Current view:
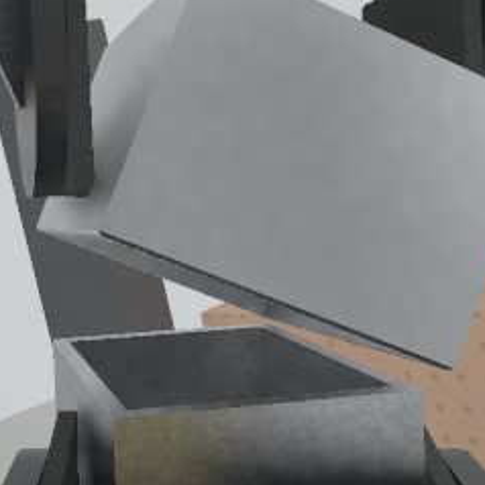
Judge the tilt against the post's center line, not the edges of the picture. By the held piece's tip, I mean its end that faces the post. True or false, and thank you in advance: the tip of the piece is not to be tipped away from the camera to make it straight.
False
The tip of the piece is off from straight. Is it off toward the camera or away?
toward
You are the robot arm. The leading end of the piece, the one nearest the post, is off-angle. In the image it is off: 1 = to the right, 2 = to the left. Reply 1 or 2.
2
